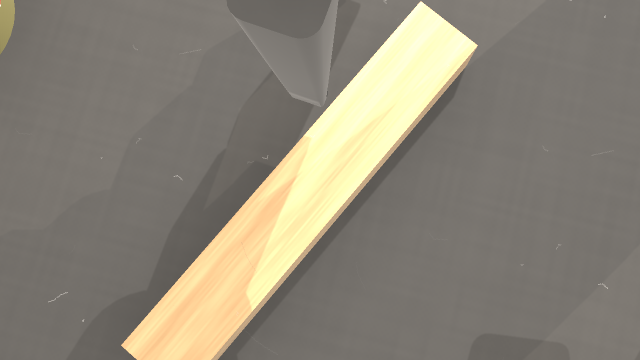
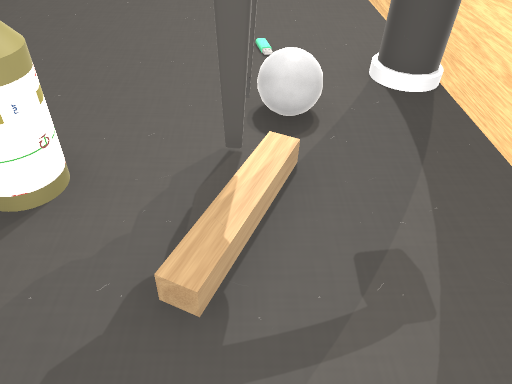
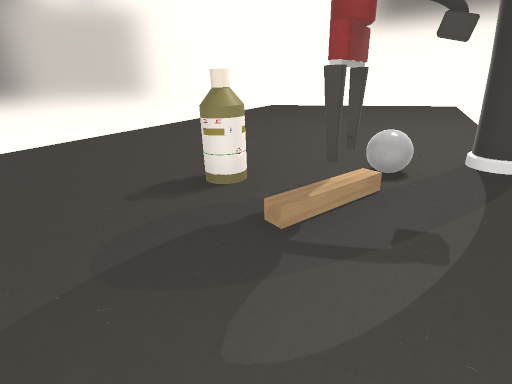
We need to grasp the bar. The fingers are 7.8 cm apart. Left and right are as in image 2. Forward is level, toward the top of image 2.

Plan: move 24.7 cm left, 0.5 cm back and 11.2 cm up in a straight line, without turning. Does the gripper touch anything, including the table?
Yes.
